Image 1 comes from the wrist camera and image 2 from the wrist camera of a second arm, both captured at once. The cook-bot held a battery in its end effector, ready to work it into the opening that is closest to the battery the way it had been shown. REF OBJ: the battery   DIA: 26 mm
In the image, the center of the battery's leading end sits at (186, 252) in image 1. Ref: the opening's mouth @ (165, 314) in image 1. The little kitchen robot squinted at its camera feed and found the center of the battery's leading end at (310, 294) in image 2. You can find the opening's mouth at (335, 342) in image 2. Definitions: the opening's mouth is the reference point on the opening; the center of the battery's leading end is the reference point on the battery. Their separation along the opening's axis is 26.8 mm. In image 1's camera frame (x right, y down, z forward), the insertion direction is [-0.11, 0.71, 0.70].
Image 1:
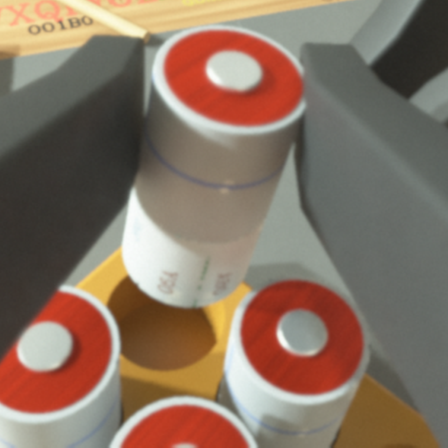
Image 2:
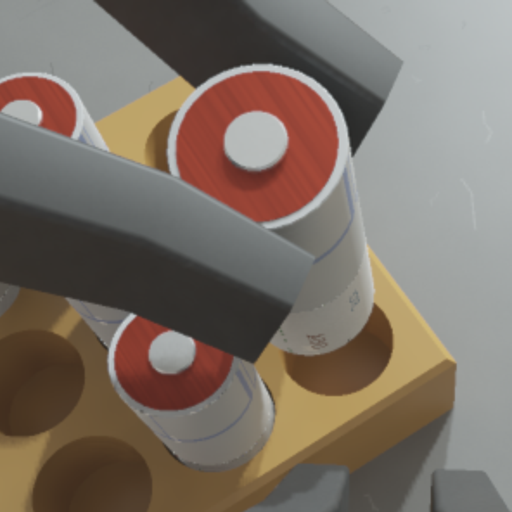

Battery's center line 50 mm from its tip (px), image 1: (233, 74)
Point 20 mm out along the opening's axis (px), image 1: (168, 266)
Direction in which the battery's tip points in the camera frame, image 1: [-0.21, 0.72, 0.66]
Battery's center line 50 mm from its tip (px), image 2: (256, 145)
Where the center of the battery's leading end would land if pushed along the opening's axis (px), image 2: (327, 354)
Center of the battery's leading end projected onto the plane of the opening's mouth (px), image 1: (179, 318)

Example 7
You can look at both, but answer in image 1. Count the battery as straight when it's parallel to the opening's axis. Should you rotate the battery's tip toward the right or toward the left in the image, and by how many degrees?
Toward the right, 5.7°

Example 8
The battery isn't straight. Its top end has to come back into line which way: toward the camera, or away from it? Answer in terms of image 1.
toward

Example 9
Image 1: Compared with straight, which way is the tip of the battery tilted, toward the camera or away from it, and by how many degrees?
Toward the camera, 1.9°

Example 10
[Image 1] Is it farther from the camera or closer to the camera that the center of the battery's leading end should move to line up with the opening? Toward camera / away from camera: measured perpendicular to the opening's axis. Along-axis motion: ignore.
Farther

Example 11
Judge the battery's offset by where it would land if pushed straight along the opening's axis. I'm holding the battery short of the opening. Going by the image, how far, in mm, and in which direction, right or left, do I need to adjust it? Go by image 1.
3.4 mm, left

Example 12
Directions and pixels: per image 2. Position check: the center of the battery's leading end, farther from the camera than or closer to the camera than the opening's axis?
Closer
